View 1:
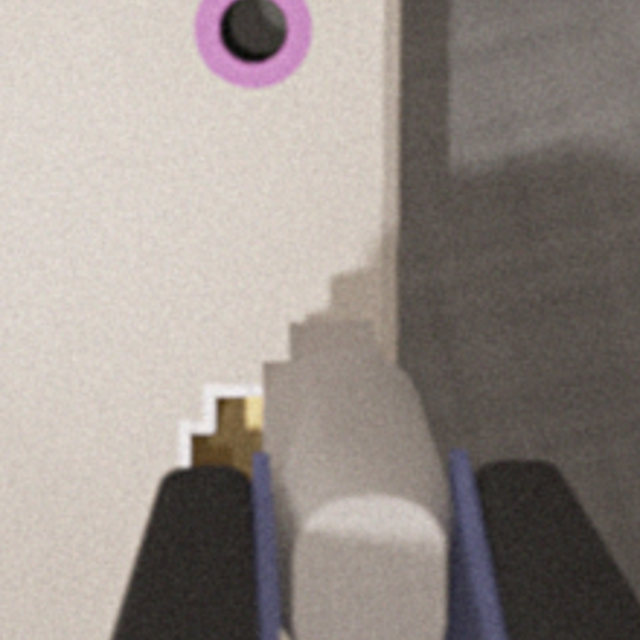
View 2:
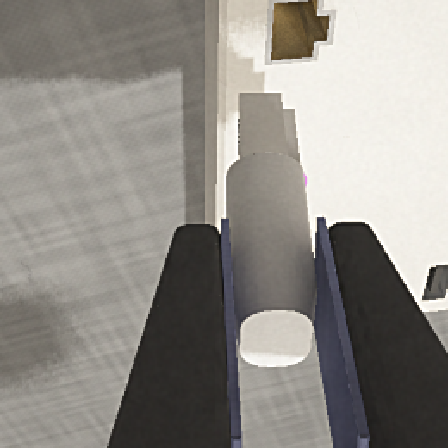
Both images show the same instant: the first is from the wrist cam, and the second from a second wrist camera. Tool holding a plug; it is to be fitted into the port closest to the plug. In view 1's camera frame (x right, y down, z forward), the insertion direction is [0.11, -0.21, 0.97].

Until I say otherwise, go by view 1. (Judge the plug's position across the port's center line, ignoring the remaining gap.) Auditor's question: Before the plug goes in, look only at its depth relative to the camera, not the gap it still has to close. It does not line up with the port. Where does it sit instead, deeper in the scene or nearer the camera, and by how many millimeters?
Nearer the camera, 10.7 mm
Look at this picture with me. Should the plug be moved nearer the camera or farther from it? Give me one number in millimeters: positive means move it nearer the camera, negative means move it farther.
-10.7 mm
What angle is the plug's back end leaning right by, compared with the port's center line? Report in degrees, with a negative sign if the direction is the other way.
+7.0
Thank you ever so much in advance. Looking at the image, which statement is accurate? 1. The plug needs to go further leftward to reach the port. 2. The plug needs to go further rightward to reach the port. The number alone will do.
1
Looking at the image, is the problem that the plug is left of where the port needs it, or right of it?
It's right of it.
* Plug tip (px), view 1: [329, 389]
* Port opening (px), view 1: [255, 463]
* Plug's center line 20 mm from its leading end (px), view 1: [345, 470]
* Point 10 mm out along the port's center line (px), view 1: [244, 497]
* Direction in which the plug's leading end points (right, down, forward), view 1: [0.00, -0.26, 0.96]
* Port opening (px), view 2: [293, 30]
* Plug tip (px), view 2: [258, 119]
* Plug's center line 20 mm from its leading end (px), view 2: [266, 211]
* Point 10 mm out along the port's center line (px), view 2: [305, 72]
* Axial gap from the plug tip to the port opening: 10.0 mm
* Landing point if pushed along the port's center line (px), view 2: [249, 77]
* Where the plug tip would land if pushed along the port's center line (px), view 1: [335, 360]
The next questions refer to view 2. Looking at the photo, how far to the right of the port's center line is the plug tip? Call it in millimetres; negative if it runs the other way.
-8.9
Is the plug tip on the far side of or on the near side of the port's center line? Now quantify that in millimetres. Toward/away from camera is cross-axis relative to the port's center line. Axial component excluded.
7.4 mm to the far side
